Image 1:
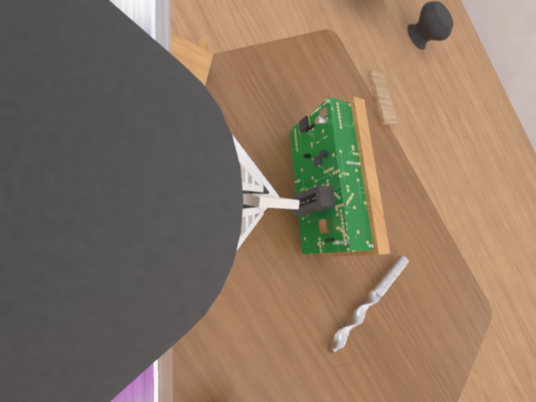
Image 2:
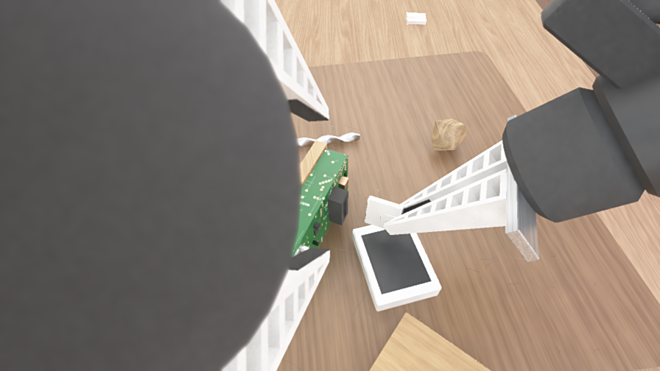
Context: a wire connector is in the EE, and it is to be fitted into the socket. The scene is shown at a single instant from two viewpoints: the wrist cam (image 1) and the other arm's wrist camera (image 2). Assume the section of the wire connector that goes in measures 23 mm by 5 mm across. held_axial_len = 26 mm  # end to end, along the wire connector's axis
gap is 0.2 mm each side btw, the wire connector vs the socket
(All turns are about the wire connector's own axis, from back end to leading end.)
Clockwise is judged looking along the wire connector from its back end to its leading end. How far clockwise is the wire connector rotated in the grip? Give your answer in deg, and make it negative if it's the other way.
5.3
